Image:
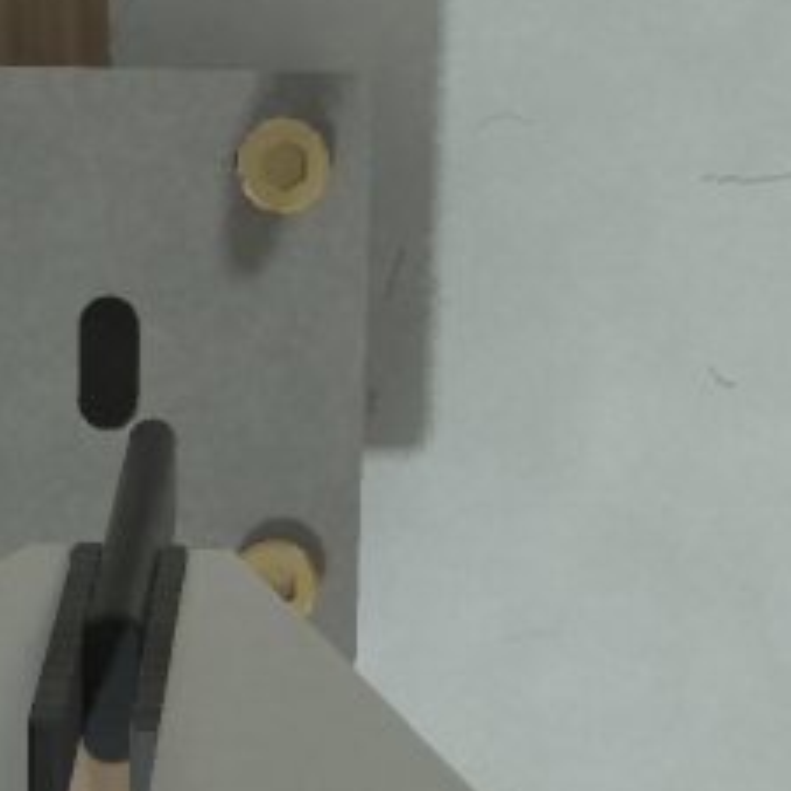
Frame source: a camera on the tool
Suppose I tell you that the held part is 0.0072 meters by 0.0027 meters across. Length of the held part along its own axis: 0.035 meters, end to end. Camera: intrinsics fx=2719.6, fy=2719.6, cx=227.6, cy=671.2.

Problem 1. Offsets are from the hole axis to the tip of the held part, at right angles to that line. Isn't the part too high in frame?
No
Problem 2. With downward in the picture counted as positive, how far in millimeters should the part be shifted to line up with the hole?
-4.9 mm
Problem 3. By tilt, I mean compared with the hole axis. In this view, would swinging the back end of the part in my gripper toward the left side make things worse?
Yes
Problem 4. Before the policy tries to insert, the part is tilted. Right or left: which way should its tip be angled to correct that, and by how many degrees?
Left, 7.6 degrees
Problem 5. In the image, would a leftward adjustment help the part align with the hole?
Yes
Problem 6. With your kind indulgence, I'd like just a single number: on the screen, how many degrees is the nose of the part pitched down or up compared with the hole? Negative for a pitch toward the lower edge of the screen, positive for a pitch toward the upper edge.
+6.7°
